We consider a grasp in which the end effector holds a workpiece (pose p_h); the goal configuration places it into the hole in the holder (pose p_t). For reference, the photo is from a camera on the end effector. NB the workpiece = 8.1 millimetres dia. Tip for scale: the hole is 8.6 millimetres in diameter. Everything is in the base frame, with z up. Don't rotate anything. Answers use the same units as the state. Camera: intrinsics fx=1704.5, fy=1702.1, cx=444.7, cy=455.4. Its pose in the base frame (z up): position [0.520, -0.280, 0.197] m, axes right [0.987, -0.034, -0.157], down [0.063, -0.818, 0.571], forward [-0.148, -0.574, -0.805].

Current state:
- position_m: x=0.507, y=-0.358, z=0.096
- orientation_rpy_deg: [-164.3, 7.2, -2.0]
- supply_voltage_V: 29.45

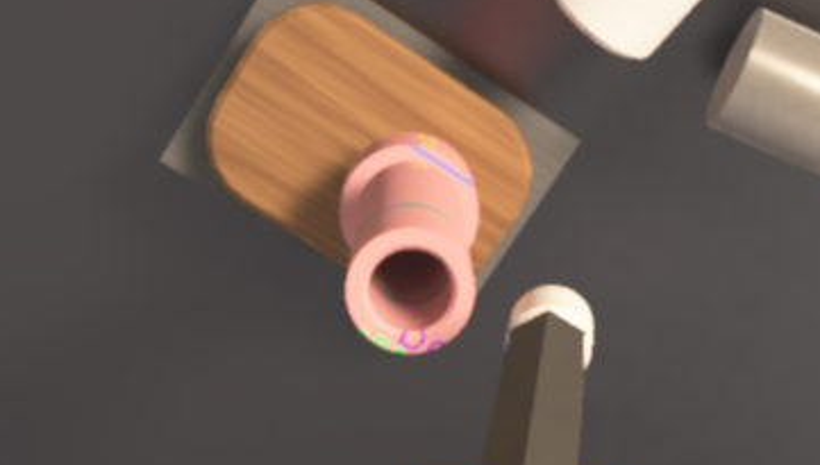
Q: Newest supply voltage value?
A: 29.45 V

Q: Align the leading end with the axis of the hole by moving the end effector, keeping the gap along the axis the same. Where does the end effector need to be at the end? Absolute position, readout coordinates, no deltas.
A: x=0.493, y=-0.355, z=0.098

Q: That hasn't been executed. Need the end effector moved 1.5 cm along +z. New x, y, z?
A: x=0.507, y=-0.358, z=0.111
